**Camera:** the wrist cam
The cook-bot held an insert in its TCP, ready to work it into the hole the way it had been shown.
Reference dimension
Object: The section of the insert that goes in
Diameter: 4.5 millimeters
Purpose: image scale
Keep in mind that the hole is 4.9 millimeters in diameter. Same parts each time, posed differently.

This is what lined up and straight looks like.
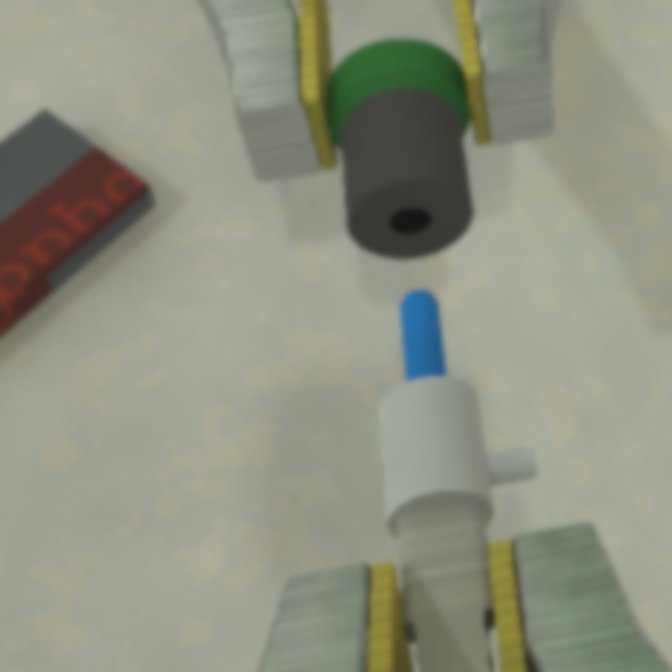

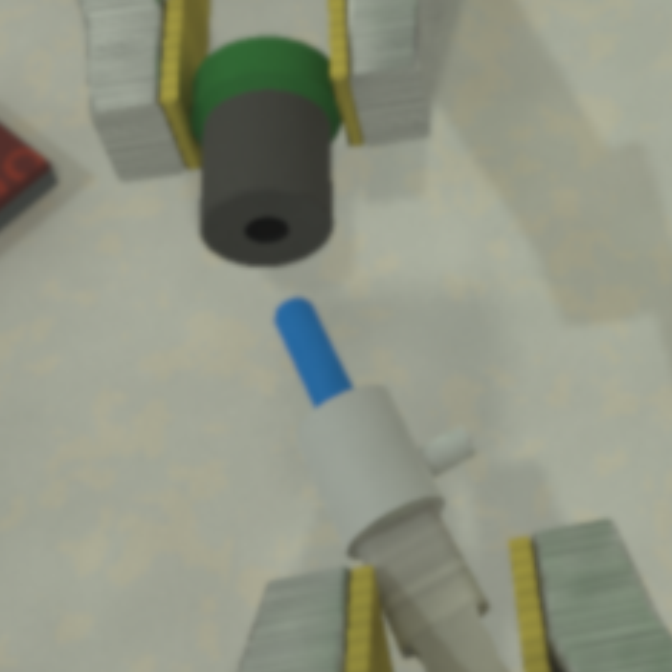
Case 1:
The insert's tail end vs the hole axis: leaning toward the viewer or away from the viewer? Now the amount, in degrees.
away, 4 degrees
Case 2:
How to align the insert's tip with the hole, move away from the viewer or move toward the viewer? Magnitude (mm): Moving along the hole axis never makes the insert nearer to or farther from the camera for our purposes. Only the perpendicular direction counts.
away, 2.1 mm
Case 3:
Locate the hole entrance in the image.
(267, 230)
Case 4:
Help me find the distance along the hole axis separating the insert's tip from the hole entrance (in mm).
11.9 mm

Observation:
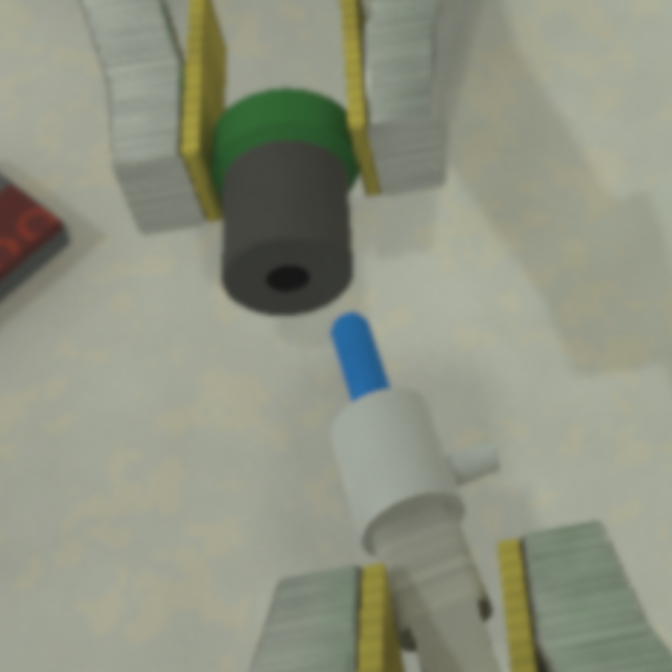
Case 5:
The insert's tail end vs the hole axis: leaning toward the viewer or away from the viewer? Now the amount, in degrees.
toward, 4 degrees
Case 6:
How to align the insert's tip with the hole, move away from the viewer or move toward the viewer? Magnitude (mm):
away, 0.7 mm
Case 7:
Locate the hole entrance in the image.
(288, 278)
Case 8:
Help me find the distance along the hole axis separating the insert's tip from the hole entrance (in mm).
7.3 mm

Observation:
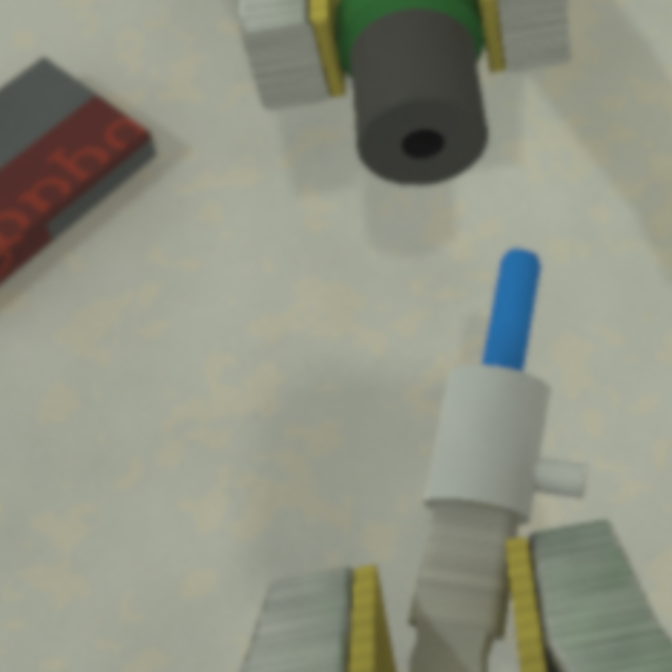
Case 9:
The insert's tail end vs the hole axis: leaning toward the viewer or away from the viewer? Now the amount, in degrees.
away, 17 degrees
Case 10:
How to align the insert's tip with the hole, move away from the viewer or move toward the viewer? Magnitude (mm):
toward, 1.8 mm
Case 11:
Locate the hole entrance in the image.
(423, 144)
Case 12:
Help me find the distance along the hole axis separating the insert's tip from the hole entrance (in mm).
16.5 mm

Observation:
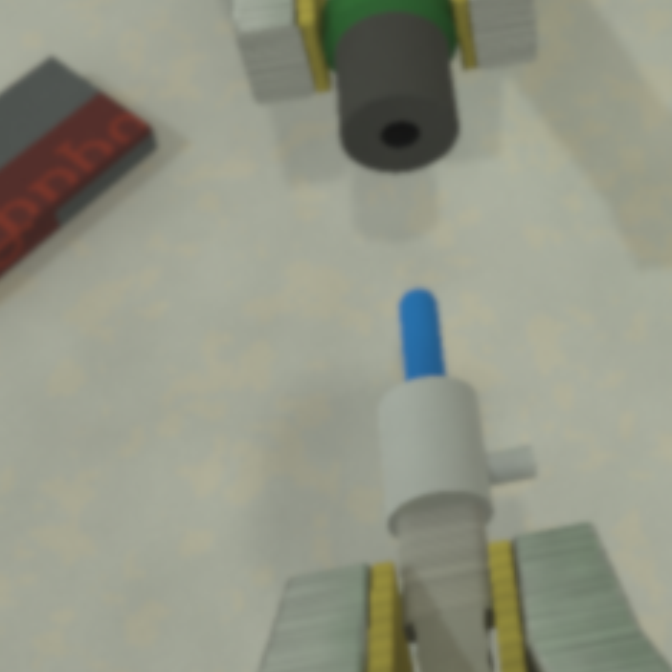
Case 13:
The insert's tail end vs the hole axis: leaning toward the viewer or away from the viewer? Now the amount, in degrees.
0 degrees
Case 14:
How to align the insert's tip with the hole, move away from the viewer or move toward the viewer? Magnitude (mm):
away, 0.1 mm
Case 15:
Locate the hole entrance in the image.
(400, 135)
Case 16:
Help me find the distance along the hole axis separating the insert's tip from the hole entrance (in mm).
25.5 mm

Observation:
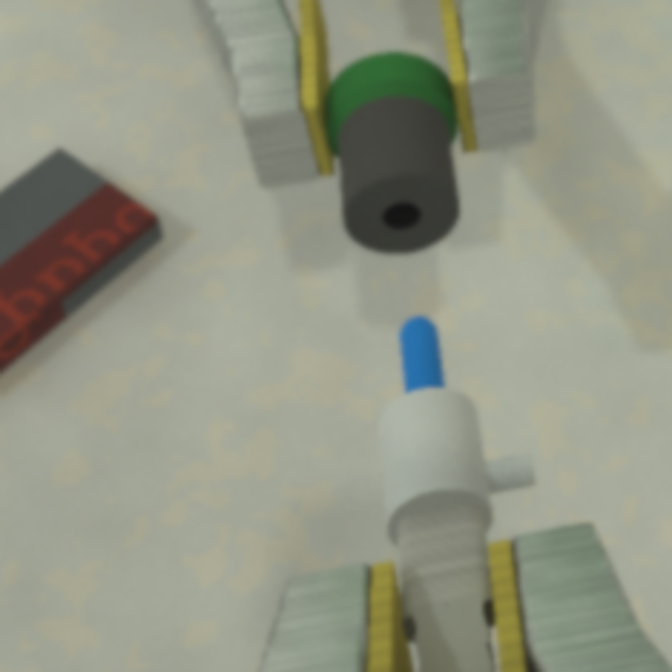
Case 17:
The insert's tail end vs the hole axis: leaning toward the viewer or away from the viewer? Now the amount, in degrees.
toward, 4 degrees
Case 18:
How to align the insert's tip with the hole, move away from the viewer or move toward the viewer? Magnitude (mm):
away, 3.9 mm
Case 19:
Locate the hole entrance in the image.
(402, 216)
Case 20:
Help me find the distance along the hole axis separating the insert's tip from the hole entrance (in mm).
21.5 mm

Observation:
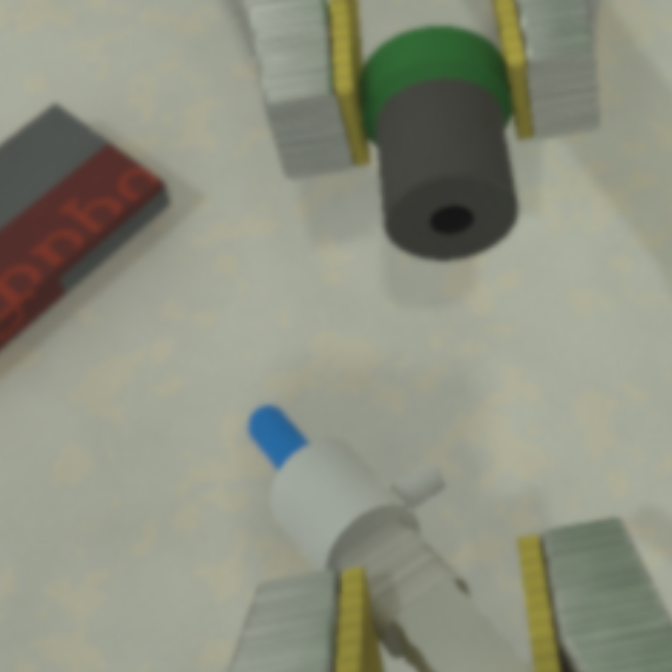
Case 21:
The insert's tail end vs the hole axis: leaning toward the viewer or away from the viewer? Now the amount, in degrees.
toward, 22 degrees
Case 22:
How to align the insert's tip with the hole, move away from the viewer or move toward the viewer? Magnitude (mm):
toward, 21.6 mm
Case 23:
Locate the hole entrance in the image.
(451, 220)
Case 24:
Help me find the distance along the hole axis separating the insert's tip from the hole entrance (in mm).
9.0 mm

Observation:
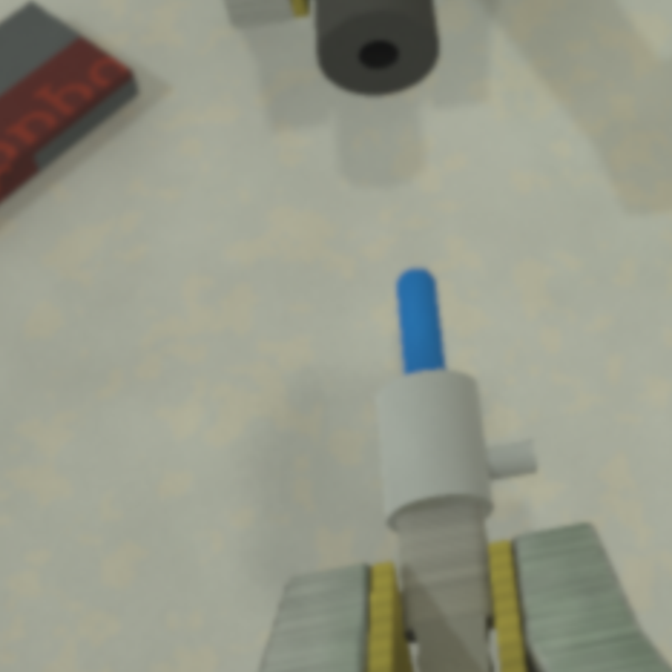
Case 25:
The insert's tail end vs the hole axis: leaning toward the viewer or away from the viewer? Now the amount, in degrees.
away, 8 degrees
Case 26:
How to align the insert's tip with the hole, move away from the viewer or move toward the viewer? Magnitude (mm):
toward, 5.5 mm
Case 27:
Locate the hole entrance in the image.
(378, 55)
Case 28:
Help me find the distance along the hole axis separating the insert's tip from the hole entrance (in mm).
30.1 mm
